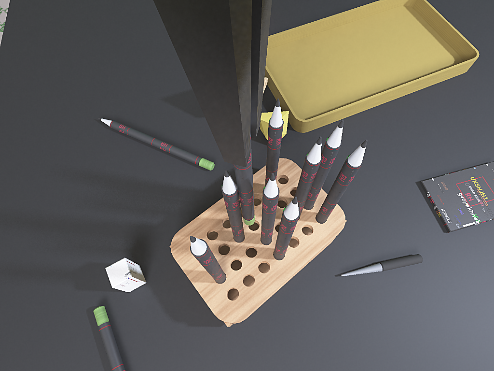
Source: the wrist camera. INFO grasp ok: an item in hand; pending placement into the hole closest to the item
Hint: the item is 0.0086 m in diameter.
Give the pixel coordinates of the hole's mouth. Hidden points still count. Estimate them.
[253, 225]
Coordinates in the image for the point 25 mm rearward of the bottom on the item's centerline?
[248, 210]
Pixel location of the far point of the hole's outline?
[253, 219]
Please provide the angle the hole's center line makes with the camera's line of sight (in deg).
17
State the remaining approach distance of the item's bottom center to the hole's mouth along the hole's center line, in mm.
Unclear at this size: probably 7 to 33 mm. A closer look would help.
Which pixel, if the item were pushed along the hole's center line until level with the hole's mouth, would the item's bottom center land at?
[249, 227]
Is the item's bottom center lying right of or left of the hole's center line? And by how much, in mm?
3.5 mm left
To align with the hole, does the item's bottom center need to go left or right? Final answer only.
Right
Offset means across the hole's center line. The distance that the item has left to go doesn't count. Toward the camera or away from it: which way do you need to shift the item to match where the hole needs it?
Away
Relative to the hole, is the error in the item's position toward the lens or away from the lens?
Toward the lens
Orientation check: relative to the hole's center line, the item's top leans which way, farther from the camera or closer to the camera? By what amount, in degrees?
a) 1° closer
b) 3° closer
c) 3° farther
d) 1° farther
b
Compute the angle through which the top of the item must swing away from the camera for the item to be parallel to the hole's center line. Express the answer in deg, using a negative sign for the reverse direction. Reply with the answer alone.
+3
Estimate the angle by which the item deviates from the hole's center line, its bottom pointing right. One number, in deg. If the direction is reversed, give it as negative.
+1
